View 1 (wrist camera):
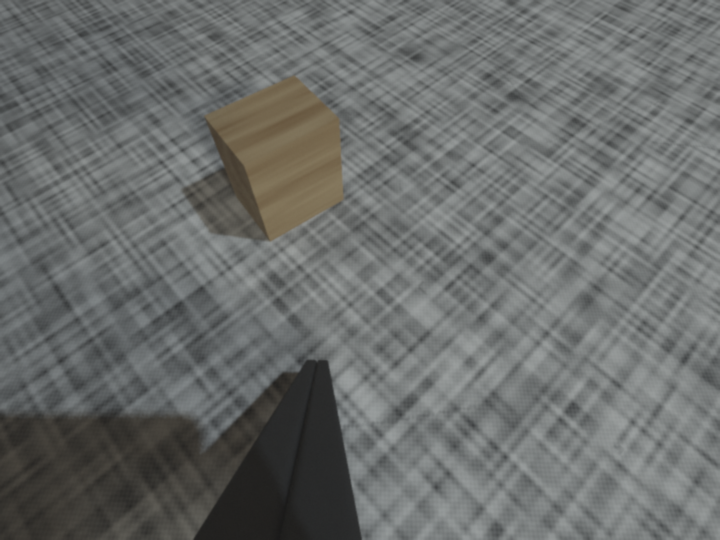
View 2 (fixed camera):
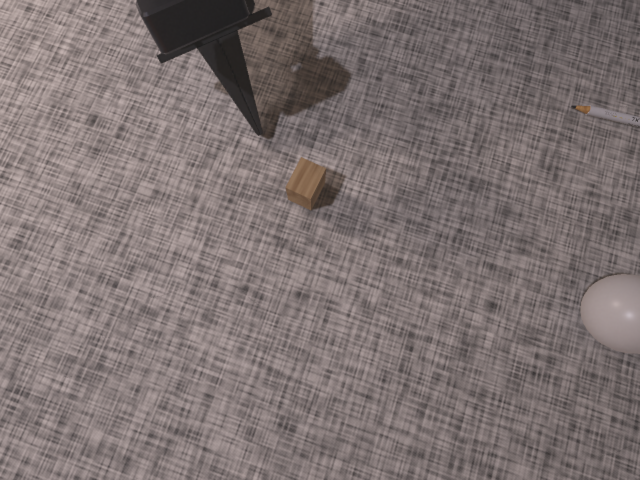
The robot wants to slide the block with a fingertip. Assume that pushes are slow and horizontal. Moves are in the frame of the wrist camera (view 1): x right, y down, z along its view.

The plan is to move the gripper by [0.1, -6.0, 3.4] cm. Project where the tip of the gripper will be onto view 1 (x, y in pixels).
[333, 160]

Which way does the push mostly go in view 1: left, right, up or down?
up

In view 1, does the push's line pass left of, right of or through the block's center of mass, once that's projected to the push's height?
Right of it

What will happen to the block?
It slides, and turns counterclockwise by about 35° (seen from above).
